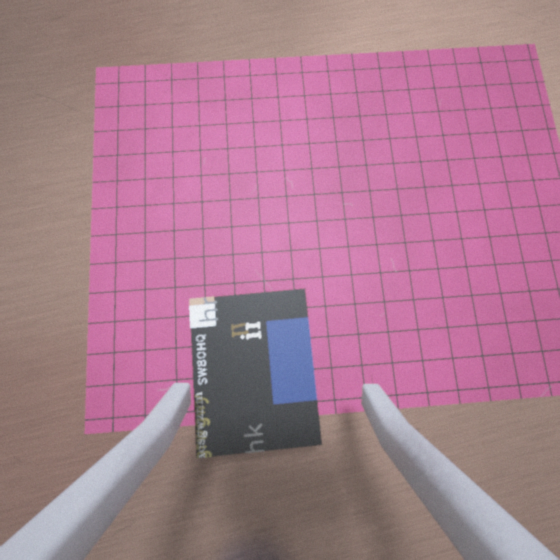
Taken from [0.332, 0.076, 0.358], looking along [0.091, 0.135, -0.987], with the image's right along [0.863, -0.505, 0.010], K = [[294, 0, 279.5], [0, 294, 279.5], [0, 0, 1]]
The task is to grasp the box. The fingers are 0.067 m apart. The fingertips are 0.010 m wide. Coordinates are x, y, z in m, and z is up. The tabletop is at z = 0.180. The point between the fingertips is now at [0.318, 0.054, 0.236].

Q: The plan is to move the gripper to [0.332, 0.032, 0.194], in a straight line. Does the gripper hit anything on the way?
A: Yes

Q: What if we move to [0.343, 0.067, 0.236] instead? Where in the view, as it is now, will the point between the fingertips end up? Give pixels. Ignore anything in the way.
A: [312, 332]

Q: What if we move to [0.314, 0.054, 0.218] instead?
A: [268, 390]

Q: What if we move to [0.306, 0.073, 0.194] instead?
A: [239, 357]

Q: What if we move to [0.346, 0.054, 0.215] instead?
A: [325, 354]
